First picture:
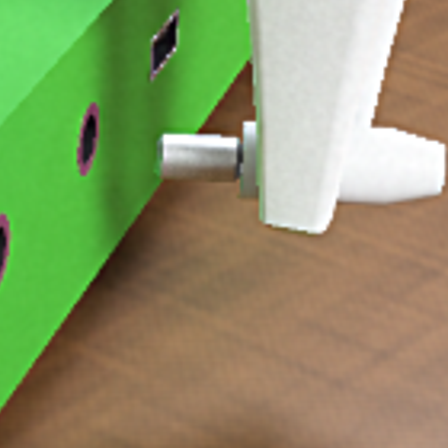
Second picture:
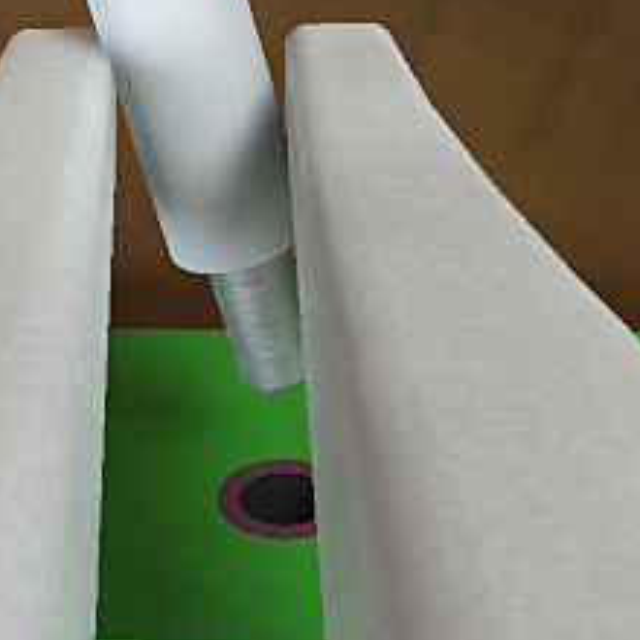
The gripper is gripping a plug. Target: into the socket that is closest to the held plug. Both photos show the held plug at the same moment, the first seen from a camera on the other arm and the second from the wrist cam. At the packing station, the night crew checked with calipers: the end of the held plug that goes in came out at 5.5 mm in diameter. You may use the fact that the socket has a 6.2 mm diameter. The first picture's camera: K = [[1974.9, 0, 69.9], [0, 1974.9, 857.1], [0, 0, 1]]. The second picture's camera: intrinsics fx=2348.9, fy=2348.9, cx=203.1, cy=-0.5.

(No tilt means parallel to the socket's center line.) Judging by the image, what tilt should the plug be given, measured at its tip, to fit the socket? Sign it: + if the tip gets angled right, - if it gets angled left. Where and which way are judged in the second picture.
-15°
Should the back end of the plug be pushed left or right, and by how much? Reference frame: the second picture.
Right, 15°
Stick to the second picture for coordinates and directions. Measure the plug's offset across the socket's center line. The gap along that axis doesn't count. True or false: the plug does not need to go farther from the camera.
True
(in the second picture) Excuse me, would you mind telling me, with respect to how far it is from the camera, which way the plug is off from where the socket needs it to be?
Too far from the camera
